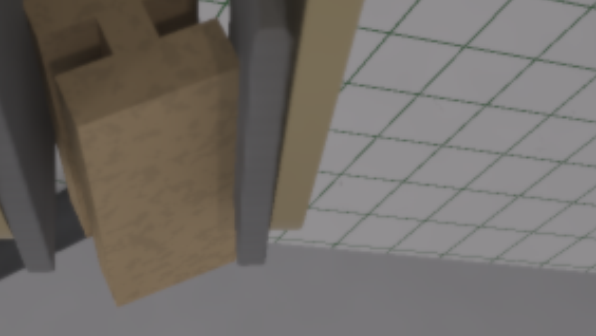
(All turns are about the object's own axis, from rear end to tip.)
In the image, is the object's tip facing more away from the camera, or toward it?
away
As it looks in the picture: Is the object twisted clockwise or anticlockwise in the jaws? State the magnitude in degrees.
21.1° anticlockwise
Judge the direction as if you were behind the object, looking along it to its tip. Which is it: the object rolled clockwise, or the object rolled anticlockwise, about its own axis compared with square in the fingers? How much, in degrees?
21.1° anticlockwise
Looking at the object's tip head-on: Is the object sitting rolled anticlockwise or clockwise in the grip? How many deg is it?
21.1° clockwise
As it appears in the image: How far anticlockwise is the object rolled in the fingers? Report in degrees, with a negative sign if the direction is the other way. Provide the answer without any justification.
21.1
